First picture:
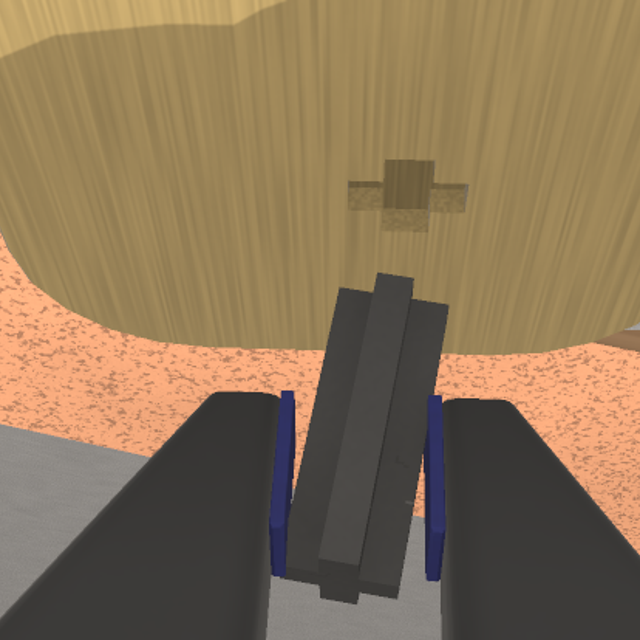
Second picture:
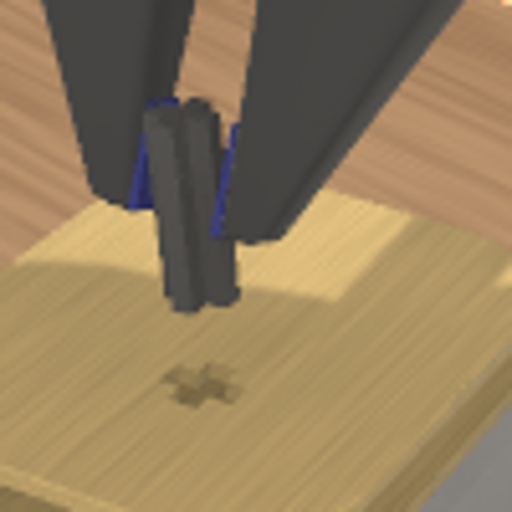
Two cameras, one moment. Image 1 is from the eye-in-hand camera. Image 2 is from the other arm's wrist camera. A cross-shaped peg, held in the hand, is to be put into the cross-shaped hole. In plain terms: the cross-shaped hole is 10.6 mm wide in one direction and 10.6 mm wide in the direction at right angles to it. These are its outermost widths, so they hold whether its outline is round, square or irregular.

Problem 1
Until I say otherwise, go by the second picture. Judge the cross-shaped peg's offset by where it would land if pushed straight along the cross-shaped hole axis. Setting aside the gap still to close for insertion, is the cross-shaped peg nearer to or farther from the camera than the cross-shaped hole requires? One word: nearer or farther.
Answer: farther

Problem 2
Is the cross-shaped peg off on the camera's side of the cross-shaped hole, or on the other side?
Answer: the other side

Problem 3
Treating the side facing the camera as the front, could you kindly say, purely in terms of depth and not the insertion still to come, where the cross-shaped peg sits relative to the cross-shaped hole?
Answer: Behind it

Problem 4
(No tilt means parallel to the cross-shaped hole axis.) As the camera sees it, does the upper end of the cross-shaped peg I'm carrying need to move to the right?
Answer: Yes

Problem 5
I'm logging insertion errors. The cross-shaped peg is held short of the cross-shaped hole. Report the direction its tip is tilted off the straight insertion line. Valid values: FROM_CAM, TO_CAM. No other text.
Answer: TO_CAM
